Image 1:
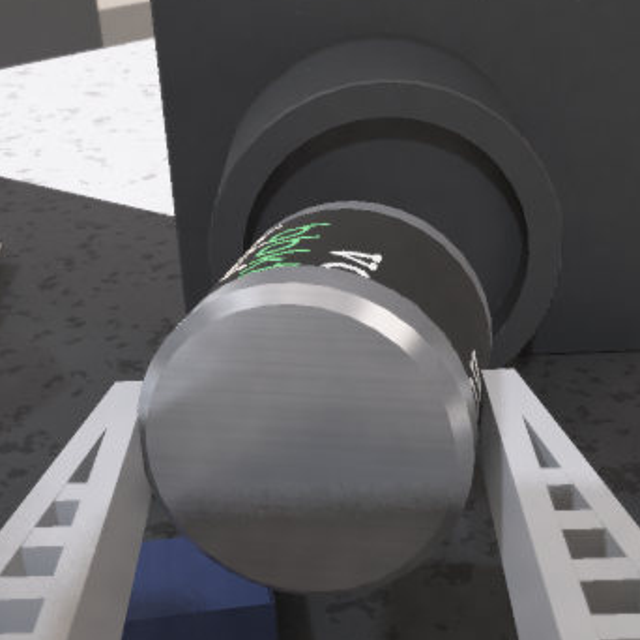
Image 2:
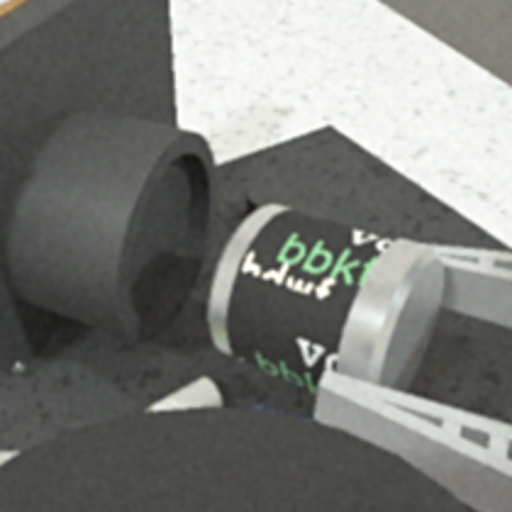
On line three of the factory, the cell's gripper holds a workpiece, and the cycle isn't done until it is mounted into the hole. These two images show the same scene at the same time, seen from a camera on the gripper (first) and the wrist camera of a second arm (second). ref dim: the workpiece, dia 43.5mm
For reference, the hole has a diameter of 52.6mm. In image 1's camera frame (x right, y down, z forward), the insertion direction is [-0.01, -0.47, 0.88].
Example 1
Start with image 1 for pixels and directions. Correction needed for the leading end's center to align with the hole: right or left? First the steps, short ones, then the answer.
Leading end at (358, 330), hole at (385, 259)
Gap along the axis ≈ 26.6 mm
Pushed straight in, it lands at (354, 267)
Its miss has a component of 31.4 px left
Scale that way ≈ 5.44 px/mm
Offset = 31.4 / 5.44 = 5.8 mm
Final answer: Right
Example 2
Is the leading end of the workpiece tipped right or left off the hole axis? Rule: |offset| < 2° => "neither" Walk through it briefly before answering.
Leading end at (358, 330)
30 mm back along its center line: (322, 403)
If it were straight, that would be at (362, 425)
The difference has a component of 37.8 px left
At about 7.23 px/mm, that's 37.8 / 7.23 = 5.2 mm
Its back end leans asin(5.2 / 30) = 10° that way, so its leading end points right
Final answer: Right
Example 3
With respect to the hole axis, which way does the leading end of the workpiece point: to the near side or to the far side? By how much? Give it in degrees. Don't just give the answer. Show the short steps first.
Leading end at (358, 330)
30 mm back along its center line: (322, 403)
If it were straight, that would be at (362, 425)
The difference has a component of 22.3 px to the near side
At about 6.27 px/mm, that's 22.3 / 6.27 = 3.6 mm
Its back end leans asin(3.6 / 30) = 7° that way, so its leading end points to the far side
Final answer: 7° to the far side
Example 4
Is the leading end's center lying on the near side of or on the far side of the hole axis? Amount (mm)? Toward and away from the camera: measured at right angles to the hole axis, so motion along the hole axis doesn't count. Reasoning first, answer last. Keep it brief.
Image 1: leading end at (358, 330), hole at (385, 259)
Image 2: leading end at (249, 278), hole at (173, 239)
Let g be the gap along the axis, d the offset away from image 1's camera, and s the offset to the right in image 1
s ≈ -5.8 mm
In image 1 it looks 10.9 mm out along the axis: 0.38 g + 0.92 d + 0.03 s = 10.9
In image 2 it looks 23.4 mm out along the axis: 0.92 g + 0.28 d + 0.26 s = 23.4
Solving: g = 26.8 mm, d = 1.0 mm
Final answer: 1.0 mm to the far side
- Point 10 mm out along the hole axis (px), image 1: (388, 281)
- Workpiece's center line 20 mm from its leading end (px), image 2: (313, 301)
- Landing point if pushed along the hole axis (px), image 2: (165, 254)
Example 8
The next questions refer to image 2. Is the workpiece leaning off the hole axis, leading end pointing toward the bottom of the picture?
No
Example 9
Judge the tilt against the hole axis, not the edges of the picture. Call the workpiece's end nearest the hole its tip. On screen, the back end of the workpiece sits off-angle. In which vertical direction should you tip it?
Up
